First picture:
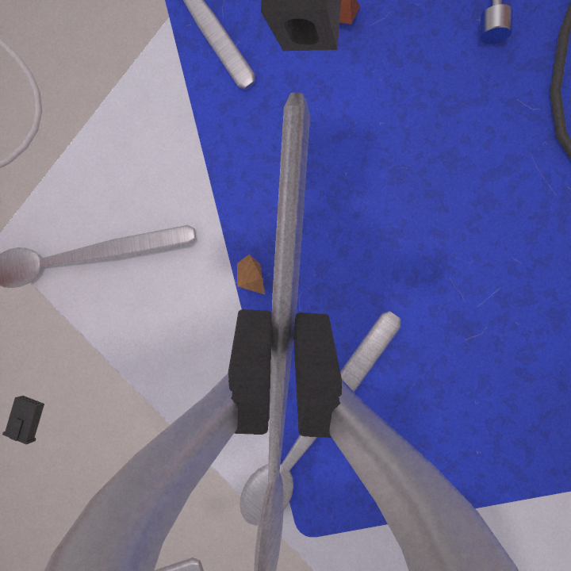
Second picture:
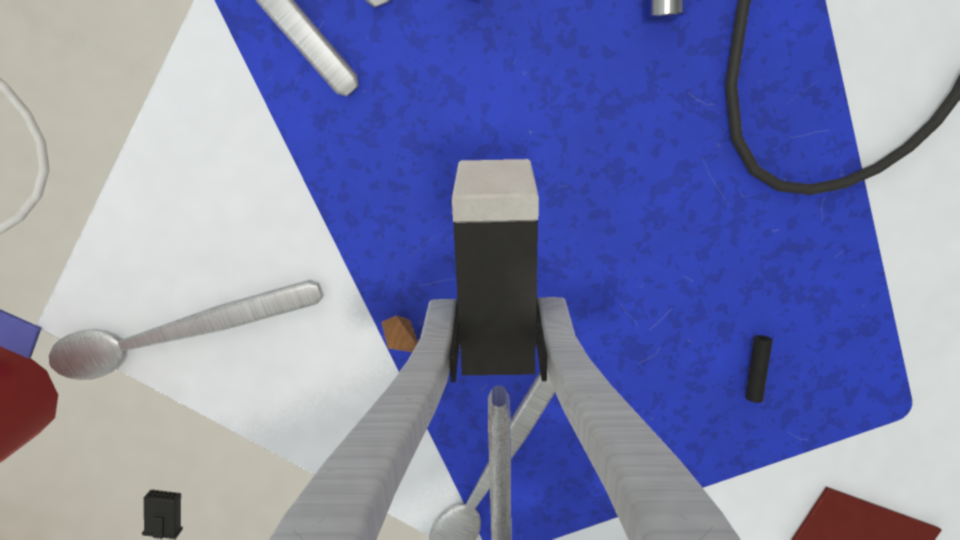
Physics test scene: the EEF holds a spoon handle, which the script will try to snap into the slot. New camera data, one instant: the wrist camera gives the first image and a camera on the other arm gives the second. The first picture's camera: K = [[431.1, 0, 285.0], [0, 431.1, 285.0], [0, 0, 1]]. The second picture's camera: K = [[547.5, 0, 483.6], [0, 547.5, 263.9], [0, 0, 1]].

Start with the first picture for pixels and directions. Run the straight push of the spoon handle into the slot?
Yes. It's lined up and straight, so guide it straight in.
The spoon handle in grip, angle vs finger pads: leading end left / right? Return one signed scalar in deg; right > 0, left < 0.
0
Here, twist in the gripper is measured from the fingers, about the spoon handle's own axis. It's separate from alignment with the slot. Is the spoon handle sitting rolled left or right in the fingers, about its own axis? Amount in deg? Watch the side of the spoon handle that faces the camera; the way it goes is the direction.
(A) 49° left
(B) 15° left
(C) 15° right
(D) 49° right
B
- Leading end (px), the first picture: (298,97)
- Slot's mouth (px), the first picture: (302,32)
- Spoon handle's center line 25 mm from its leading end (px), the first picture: (292,190)
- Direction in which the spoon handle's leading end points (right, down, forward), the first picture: [0.06, -0.99, -0.15]
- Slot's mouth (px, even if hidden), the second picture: (497,343)
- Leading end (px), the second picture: (498,395)
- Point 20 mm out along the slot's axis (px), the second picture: (499,408)
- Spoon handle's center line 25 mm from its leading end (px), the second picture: (500,467)
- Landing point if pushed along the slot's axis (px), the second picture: (497,342)
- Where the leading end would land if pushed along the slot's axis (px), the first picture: (302,33)
